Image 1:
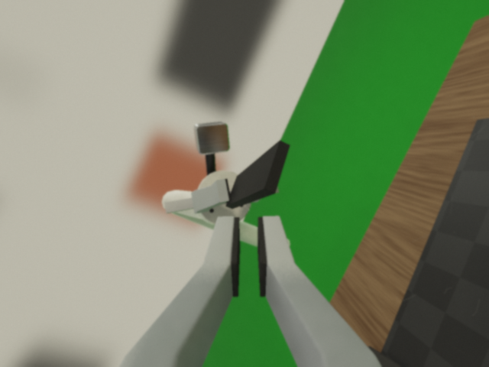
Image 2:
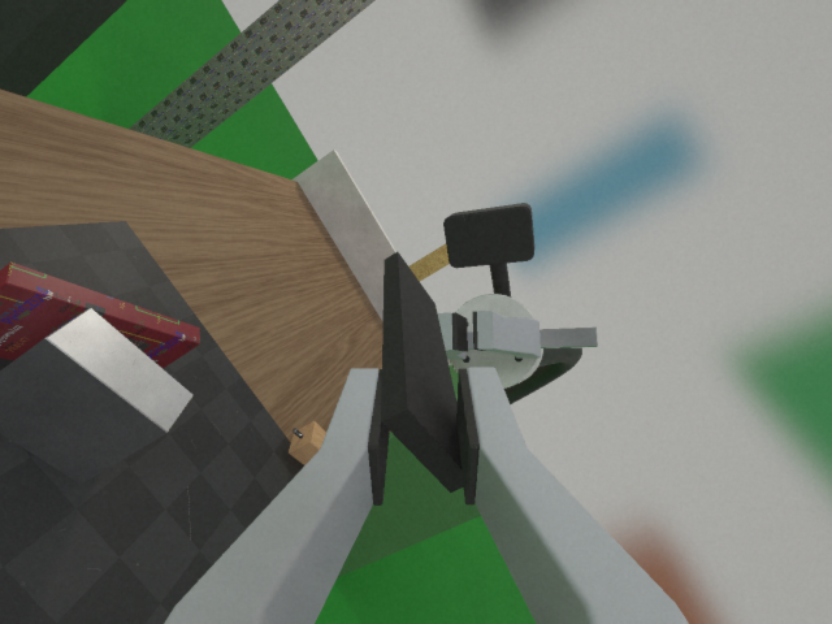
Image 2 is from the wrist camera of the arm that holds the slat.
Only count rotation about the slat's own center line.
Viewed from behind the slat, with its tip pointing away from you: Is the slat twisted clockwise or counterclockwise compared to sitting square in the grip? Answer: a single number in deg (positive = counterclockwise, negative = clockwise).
+32
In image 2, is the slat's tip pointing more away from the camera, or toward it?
Away
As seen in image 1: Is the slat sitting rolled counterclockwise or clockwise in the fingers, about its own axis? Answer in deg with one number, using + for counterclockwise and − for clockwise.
-32
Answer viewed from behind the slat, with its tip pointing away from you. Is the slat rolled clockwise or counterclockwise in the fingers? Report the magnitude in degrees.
Counterclockwise, 32°
